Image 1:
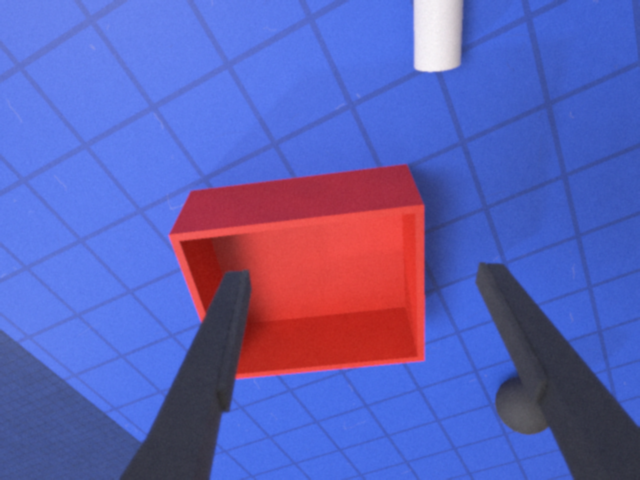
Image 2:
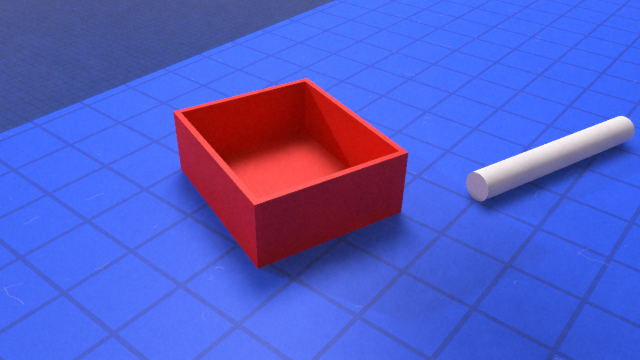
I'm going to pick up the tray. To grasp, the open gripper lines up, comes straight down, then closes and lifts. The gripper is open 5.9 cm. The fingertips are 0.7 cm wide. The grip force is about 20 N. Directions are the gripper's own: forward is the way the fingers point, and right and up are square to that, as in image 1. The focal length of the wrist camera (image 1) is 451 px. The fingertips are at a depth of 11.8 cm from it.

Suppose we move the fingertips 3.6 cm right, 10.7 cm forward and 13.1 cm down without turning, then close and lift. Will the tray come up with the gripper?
Yes.
